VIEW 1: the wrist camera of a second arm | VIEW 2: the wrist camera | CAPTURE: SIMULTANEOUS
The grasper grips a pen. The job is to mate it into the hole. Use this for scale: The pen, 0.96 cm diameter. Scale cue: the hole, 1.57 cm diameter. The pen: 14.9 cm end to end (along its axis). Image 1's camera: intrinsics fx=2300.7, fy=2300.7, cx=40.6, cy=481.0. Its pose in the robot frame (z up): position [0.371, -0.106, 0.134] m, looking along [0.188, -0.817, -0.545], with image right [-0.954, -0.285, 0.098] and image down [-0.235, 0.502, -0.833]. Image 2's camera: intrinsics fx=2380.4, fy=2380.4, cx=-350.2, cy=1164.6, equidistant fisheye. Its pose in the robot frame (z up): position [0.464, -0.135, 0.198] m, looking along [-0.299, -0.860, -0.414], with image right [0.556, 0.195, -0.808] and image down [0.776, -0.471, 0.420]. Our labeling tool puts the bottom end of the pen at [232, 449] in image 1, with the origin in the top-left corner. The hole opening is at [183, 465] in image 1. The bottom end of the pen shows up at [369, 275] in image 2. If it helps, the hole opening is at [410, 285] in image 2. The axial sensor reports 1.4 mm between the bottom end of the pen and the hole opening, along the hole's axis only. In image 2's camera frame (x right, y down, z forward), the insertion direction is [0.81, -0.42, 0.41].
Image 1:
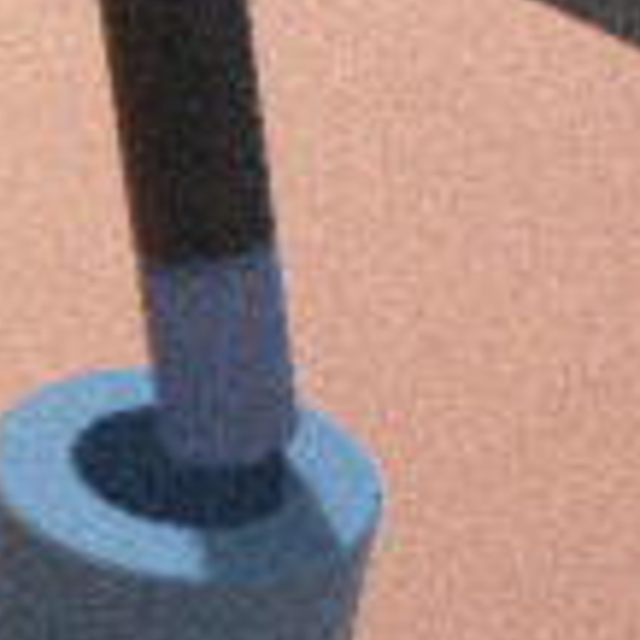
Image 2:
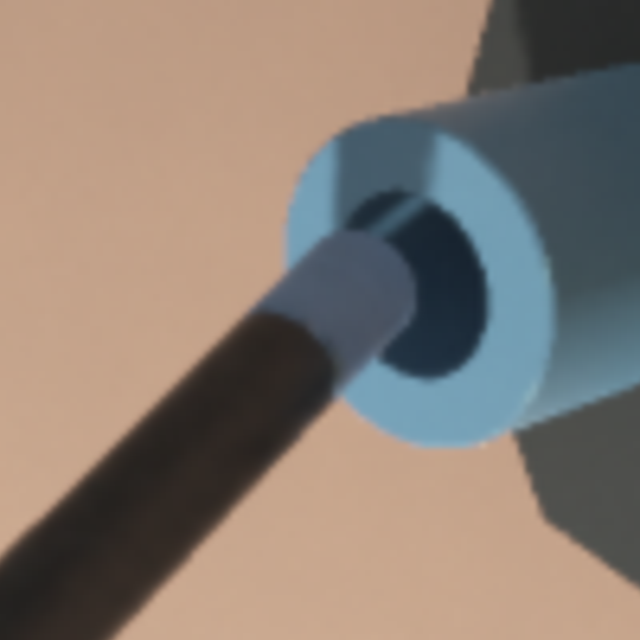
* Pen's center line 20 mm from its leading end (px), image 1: [195, 167]
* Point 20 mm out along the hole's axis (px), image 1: [224, 204]
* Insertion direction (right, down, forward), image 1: [-0.10, 0.83, 0.55]
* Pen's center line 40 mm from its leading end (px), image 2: [111, 542]
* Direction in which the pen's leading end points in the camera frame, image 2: [0.63, -0.68, 0.37]
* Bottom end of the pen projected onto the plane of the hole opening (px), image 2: [379, 272]
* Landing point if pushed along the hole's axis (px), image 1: [229, 465]
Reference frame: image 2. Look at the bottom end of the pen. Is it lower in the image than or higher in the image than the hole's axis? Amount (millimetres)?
Higher, 1.7 mm
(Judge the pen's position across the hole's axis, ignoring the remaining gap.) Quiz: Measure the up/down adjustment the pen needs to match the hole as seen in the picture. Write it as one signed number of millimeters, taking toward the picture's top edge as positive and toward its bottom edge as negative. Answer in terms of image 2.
-1.7 mm
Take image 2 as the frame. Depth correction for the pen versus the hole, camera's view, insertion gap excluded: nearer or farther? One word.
nearer
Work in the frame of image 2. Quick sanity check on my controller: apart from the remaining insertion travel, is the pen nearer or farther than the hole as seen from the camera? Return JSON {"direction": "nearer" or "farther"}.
{"direction": "farther"}
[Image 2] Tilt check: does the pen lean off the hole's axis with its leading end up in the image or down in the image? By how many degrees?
Up, 18°
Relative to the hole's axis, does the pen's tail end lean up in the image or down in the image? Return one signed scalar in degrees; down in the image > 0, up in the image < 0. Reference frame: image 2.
18
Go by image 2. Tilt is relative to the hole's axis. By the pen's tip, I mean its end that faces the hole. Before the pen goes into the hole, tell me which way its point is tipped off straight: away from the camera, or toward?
Away
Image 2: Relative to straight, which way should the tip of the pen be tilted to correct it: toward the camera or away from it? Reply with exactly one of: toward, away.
toward
